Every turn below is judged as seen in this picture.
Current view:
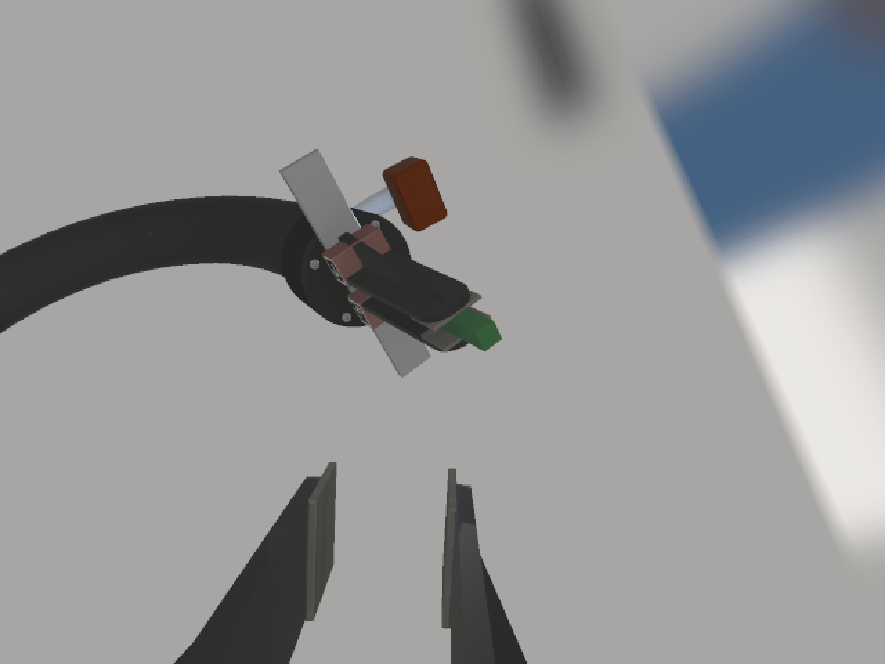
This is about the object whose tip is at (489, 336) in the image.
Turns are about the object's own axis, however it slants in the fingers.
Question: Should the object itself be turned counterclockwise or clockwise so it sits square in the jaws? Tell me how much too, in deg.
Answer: Counterclockwise, 0.9°
